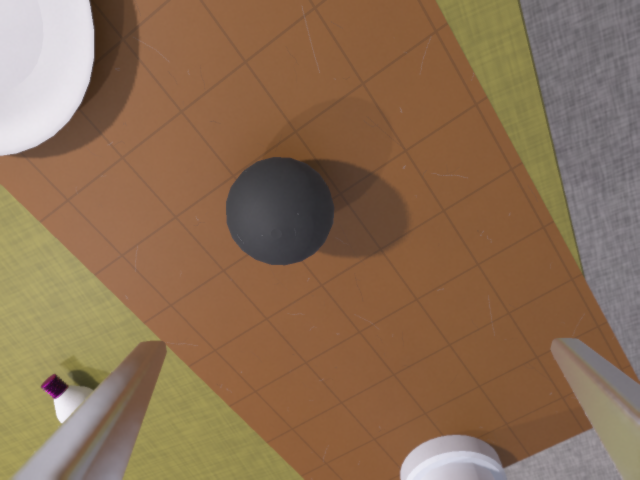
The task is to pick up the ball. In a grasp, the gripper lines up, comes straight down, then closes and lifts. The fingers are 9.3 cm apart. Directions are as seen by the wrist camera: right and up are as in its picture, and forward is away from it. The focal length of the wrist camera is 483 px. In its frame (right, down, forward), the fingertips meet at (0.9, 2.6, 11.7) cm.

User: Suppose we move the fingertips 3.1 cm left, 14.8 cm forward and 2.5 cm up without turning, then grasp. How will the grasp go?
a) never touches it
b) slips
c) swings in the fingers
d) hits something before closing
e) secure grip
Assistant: a

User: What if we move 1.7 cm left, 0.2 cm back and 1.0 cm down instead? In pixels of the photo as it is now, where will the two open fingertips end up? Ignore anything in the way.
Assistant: (91, 392) and (483, 389)

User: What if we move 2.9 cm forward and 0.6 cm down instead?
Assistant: (196, 345) and (505, 343)

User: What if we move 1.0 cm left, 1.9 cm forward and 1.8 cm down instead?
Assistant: (153, 398) and (483, 395)

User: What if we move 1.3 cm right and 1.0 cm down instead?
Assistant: (222, 390) and (607, 387)

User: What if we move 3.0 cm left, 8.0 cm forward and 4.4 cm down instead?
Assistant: (155, 411) and (384, 409)

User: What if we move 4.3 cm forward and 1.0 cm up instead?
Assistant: (207, 289) and (488, 288)

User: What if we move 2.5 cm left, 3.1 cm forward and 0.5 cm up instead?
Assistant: (116, 308) and (421, 306)
